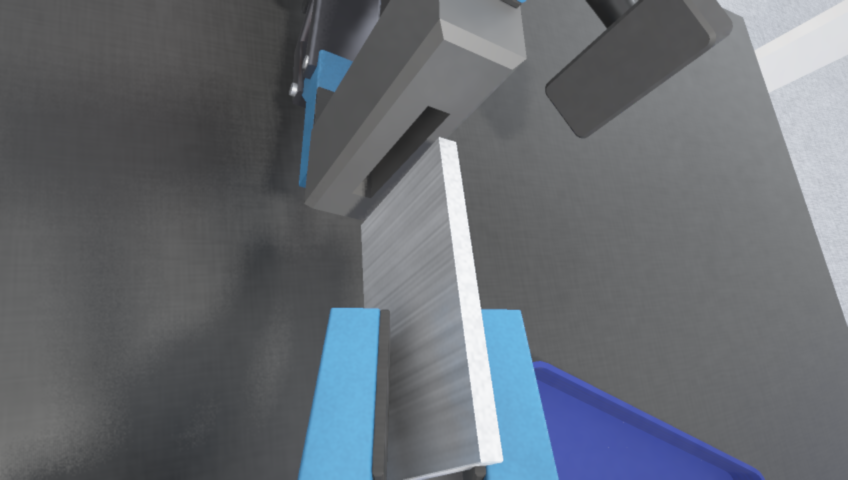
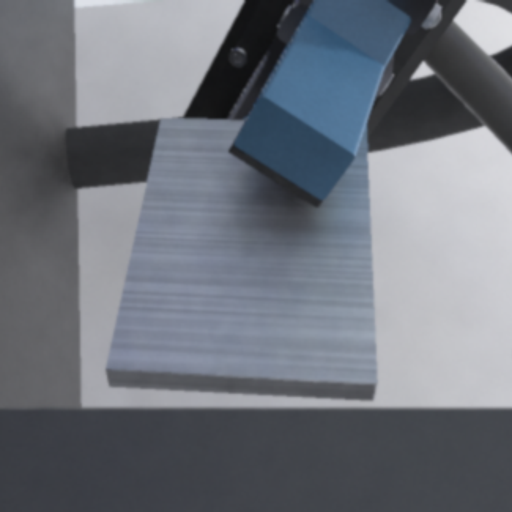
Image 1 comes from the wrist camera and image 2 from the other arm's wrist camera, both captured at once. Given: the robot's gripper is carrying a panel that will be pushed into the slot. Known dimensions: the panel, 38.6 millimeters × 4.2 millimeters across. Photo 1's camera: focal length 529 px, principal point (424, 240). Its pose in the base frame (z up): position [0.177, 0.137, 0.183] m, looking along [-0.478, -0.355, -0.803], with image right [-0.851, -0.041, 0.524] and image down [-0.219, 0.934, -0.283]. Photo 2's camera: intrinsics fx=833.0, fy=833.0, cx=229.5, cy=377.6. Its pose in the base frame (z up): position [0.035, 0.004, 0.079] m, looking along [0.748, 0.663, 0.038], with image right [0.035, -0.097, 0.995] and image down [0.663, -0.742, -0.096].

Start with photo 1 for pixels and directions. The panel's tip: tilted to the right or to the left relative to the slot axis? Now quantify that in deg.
left, 4°
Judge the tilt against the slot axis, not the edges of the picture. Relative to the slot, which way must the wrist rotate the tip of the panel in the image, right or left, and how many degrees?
Right, 4 degrees
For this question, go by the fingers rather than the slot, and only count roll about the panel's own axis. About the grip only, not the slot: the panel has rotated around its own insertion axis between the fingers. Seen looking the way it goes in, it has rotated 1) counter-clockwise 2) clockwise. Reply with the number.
2
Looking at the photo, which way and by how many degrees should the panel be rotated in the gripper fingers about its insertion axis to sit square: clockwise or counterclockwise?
counterclockwise, 28°
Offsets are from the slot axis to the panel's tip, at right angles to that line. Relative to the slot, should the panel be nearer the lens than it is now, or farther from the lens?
Nearer
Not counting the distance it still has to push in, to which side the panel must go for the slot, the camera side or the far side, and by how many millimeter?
To the camera side, 2.0 mm.
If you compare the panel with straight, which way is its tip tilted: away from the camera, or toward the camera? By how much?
Away from the camera, 3 degrees
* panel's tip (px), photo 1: (403, 187)
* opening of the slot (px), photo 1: (395, 158)
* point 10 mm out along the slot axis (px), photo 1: (394, 194)
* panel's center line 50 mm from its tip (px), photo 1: (422, 407)
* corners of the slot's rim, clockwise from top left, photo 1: (427, 105), (450, 114), (370, 198), (351, 193)
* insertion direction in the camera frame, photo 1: [-0.01, -0.90, 0.43]
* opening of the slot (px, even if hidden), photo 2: (247, 434)
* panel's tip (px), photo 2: (240, 386)
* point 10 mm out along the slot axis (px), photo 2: (246, 381)
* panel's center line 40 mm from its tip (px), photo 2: (256, 205)
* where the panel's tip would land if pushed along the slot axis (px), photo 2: (240, 423)
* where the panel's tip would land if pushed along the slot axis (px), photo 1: (403, 163)
